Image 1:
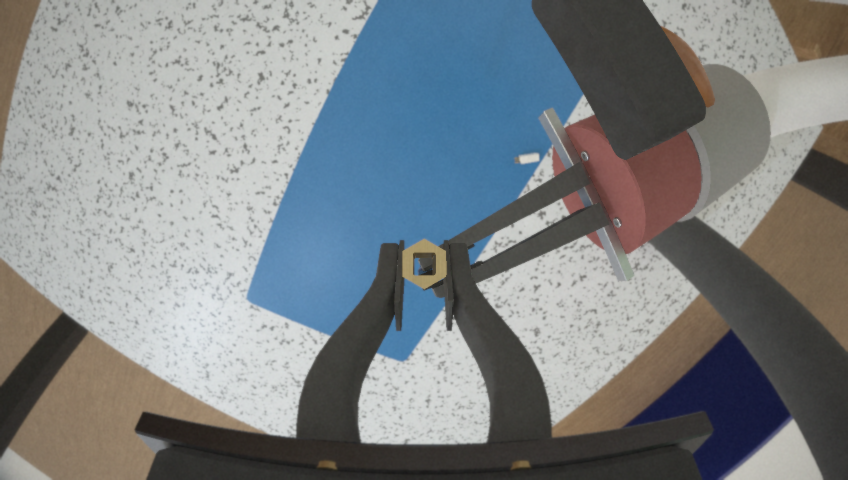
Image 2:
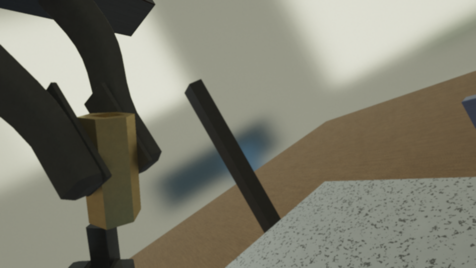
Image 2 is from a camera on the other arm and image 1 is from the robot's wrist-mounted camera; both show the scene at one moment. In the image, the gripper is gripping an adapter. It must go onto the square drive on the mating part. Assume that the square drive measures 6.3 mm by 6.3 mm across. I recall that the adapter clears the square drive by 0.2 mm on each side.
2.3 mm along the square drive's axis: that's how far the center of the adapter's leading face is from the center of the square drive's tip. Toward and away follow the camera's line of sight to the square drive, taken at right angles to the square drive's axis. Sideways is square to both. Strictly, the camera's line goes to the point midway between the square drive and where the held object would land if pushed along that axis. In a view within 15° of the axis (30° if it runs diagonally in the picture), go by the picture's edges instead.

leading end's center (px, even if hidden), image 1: (423, 266)
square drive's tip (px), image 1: (428, 280)
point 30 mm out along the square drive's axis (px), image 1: (429, 285)
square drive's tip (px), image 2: (101, 222)
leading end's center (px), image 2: (116, 216)
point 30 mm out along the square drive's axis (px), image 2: (89, 129)
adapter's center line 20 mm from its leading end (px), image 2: (110, 155)
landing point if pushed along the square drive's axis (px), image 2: (117, 223)
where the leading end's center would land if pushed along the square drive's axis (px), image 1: (423, 266)
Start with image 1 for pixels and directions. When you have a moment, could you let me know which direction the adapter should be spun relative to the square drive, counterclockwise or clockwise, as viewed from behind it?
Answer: Counterclockwise
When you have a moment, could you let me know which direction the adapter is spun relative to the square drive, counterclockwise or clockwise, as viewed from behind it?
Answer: Clockwise
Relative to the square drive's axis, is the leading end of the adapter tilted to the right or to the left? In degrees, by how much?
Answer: 0°
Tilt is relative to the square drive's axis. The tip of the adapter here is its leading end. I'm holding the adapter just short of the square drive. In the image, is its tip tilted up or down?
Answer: Down
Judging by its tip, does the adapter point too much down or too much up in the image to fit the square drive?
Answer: down
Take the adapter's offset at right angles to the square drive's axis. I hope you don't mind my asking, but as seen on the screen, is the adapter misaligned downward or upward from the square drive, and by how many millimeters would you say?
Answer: Upward, 5 mm
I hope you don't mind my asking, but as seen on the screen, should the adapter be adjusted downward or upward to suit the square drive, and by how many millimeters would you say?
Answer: Downward, 5 mm
